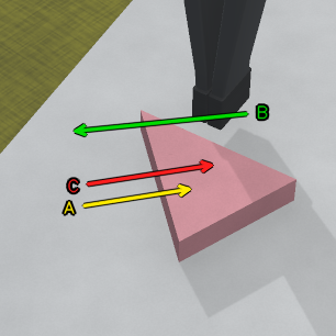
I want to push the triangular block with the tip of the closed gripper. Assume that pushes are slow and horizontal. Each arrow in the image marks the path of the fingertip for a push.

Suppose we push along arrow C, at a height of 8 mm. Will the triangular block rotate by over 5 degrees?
Yes
